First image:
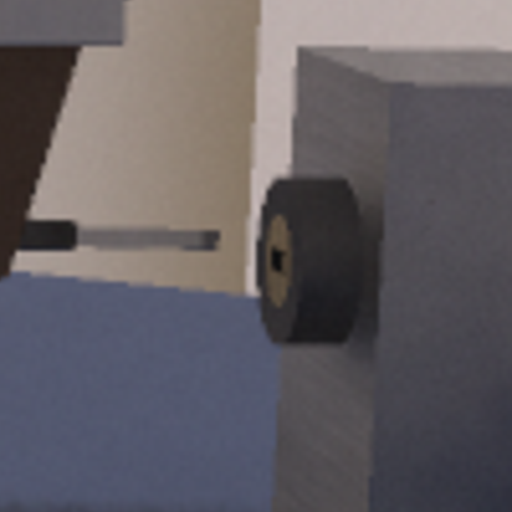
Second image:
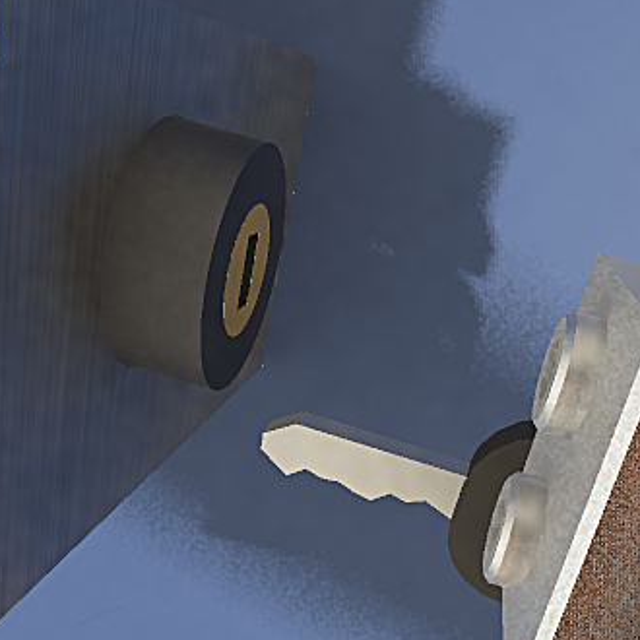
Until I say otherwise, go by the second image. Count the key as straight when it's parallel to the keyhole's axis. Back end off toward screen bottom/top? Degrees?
Toward screen bottom, 2°
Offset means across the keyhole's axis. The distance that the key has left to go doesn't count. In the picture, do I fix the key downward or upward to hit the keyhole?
Fix it upward in the picture.
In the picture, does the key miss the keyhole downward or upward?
It misses downward in the picture.
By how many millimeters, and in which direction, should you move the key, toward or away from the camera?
4.7 mm toward the camera
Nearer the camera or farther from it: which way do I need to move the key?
Nearer the camera.
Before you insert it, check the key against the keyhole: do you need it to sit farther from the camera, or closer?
Closer
